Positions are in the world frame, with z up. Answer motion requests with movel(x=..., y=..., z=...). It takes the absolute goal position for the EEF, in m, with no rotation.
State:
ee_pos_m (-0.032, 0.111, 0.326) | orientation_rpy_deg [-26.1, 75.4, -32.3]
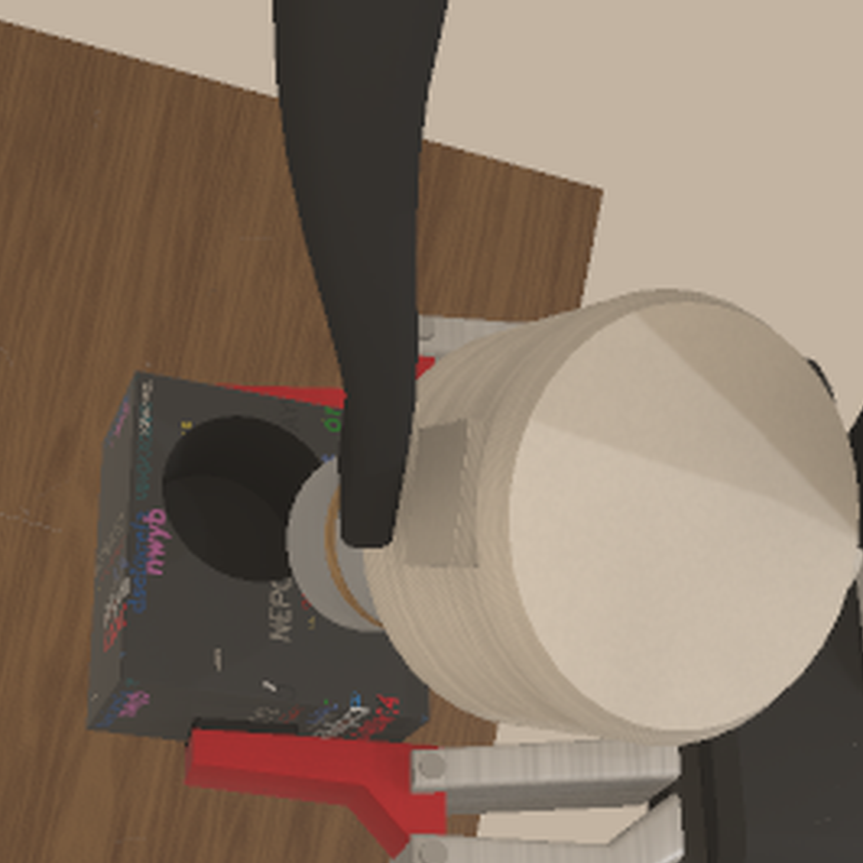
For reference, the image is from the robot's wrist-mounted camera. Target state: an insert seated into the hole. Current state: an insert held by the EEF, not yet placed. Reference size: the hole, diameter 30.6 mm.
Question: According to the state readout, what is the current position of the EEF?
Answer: (-0.032, 0.111, 0.326)
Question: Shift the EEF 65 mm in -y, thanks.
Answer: movel(x=-0.032, y=0.046, z=0.326)
